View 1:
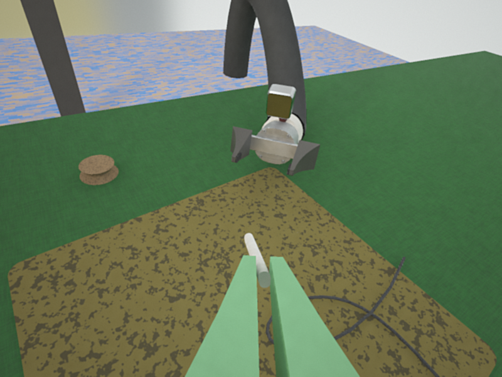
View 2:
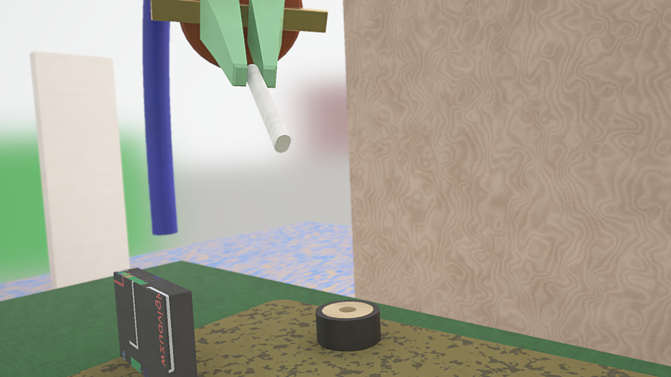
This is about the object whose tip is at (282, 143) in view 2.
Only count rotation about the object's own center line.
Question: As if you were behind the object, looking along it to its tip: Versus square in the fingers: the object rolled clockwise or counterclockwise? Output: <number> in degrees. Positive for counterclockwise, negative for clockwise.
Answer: 13
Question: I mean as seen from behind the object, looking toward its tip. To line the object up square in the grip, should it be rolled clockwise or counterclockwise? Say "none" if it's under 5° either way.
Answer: clockwise
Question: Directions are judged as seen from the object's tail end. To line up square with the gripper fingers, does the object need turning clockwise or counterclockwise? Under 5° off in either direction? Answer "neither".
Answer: clockwise
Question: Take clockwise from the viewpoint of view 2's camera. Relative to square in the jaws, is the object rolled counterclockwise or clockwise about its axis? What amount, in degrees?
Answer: 13° clockwise
